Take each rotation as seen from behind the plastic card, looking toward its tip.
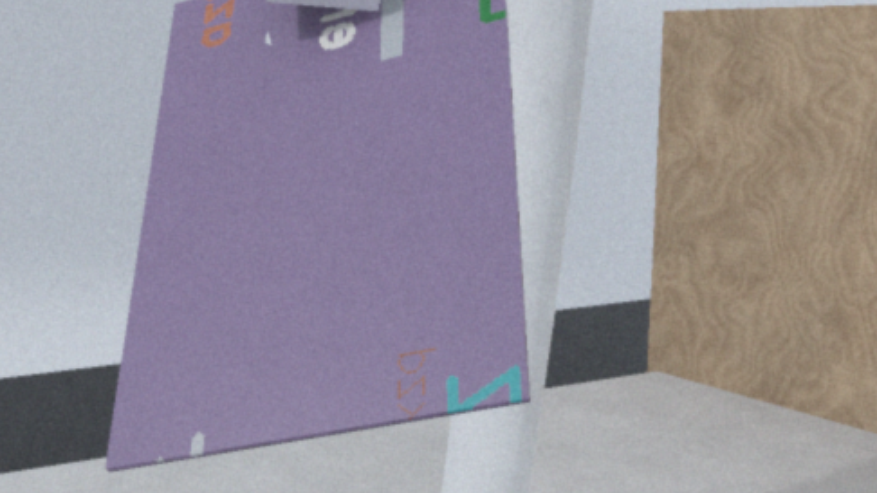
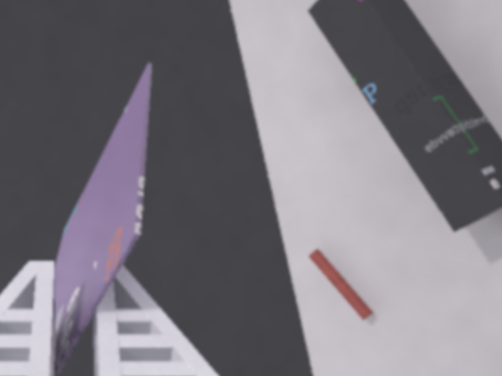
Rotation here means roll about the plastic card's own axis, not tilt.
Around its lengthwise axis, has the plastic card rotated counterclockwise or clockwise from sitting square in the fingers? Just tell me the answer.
Clockwise
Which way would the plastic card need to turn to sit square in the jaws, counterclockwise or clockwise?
Counterclockwise
